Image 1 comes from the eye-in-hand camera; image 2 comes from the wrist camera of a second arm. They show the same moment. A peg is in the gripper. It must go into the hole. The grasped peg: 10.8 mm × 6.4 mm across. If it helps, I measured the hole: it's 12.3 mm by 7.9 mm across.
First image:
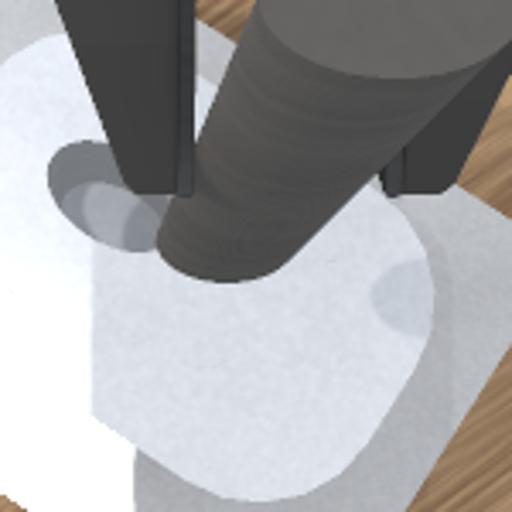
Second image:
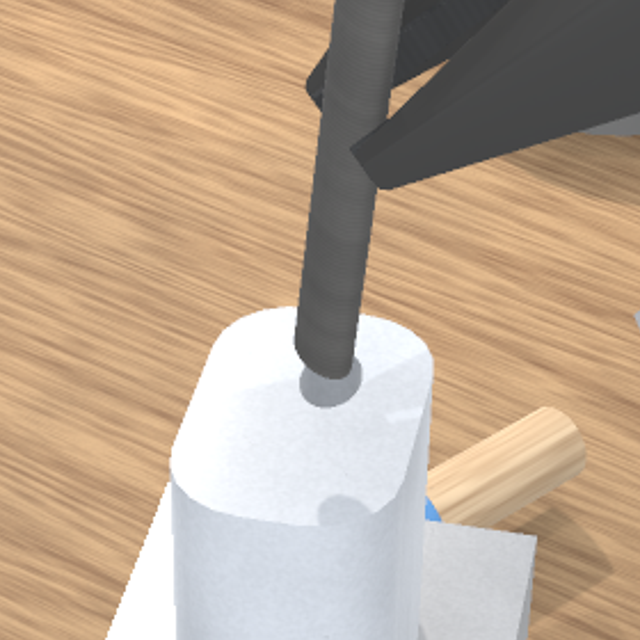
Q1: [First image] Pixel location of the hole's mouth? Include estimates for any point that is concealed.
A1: (112, 196)
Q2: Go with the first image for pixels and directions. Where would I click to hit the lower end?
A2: (225, 241)
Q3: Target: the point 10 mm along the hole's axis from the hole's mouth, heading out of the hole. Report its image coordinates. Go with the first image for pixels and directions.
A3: (111, 182)
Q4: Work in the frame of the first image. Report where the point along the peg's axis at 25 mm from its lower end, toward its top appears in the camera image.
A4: (269, 179)
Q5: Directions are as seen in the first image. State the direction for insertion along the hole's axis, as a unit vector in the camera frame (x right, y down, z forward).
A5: [0.03, 0.14, 0.99]
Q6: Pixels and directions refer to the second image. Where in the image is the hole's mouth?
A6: (331, 378)
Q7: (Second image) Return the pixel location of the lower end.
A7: (322, 352)
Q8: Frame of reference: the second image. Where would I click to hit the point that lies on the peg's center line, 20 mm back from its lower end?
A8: (340, 218)
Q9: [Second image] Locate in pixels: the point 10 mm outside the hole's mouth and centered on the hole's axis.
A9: (332, 315)
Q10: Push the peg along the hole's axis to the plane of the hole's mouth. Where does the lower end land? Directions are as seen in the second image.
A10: (321, 427)
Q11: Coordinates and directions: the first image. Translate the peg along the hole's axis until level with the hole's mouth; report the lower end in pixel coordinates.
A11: (217, 253)
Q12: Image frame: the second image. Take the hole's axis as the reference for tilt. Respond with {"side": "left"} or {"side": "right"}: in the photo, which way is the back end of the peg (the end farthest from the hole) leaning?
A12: {"side": "right"}
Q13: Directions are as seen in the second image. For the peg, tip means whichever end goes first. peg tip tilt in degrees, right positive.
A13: -5.0
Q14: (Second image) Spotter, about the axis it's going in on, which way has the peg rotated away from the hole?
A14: Counterclockwise
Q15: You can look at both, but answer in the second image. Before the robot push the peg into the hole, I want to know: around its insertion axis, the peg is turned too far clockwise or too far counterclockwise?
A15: Too far counterclockwise
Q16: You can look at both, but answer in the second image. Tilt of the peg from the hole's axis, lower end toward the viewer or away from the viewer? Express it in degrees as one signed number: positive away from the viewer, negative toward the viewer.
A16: 1.1
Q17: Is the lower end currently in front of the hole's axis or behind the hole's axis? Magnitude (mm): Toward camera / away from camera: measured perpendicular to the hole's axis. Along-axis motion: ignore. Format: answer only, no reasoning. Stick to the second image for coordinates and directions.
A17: in front, 10 mm
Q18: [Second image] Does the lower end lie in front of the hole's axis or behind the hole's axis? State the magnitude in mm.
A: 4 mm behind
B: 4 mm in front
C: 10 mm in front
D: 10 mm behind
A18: C
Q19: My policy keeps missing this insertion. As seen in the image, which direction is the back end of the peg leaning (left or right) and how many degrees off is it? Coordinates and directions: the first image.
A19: Right, 2.9 degrees
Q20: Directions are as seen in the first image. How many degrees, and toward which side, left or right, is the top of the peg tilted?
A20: 2.9 degrees, right
